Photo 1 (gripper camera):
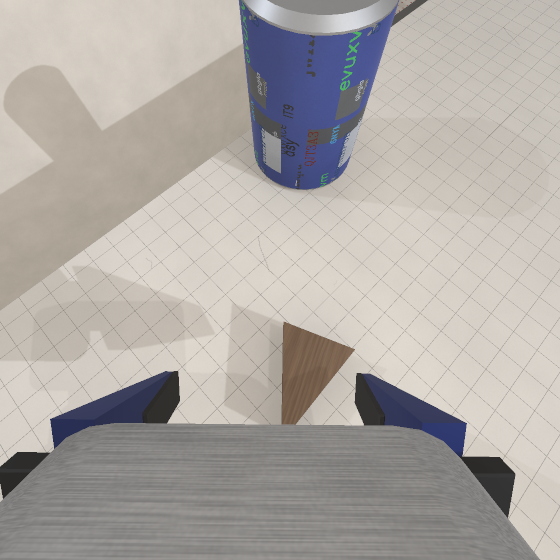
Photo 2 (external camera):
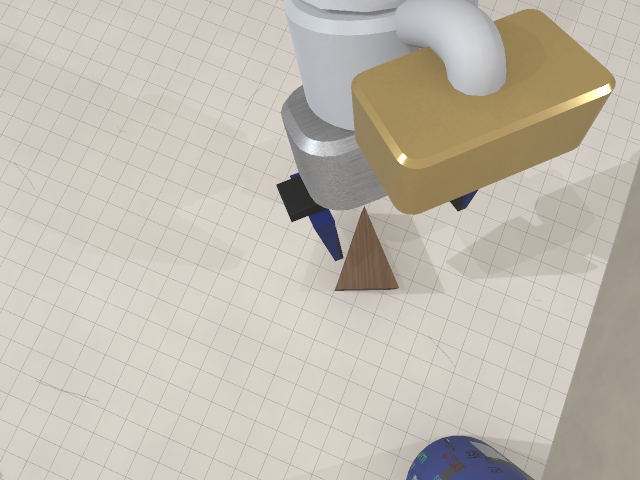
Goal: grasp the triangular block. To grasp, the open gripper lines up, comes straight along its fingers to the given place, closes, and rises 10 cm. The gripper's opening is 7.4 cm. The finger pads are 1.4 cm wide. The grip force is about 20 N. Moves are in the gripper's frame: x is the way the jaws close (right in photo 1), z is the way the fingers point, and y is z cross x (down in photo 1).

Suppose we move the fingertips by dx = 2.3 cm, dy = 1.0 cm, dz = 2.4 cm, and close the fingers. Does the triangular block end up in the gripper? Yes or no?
No
